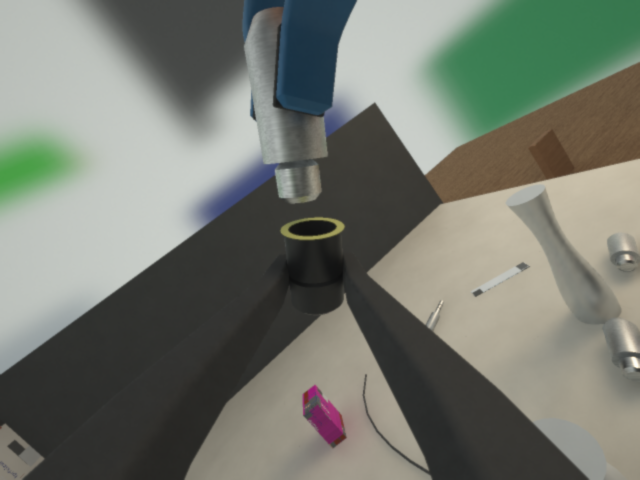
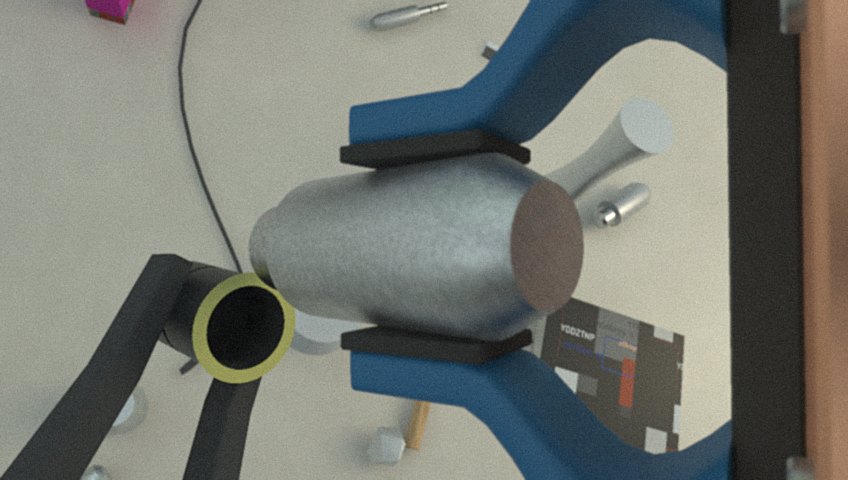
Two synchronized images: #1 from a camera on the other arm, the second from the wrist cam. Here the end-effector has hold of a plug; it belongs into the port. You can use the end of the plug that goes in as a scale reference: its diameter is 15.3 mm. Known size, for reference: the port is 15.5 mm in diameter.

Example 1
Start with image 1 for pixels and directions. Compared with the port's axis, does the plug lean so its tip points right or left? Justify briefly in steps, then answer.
Tip at (301, 200)
50 mm back along its center line: (279, 40)
If it were straight, that would be at (286, 34)
The difference has a component of 8.2 px left
At about 3.32 px/mm, that's 8.2 / 3.32 = 2.5 mm
Its rear end leans asin(2.5 / 50) = 3° that way, so its tip points right
=> Right

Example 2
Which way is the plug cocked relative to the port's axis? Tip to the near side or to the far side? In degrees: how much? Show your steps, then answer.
If it were straight, the plug would be seen about 76° from end-on
It's seen about 81° from end-on
Its rear end leans 81 - 76 = 5° to the far side, so its tip points to the near side
=> Near side, 5 deg

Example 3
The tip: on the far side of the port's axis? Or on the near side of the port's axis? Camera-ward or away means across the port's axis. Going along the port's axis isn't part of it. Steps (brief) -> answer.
Image 1: tip at (301, 200), port at (312, 227)
Image 2: tip at (281, 248), port at (247, 327)
Let g be the gap along the axis, d the offset away from image 1's camera, and s the offset to the right in image 1
s ≈ -3.0 mm
In image 1 it looks 10.1 mm out along the axis: 0.94 g + 0.33 d + 0.01 s = 10.1
In image 2 it looks -14.9 mm across the axis (down is positive): -1.0 d - 0.04 s = -14.9
Solving: g = 5.5 mm, d = 15.0 mm
=> Far side

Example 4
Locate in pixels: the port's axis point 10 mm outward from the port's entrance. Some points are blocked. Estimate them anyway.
(310, 196)

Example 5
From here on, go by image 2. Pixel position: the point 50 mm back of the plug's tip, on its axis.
(507, 246)

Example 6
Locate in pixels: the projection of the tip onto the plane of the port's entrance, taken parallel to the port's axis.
(266, 245)

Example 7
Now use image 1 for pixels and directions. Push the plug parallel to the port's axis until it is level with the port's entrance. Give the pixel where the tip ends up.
(302, 214)
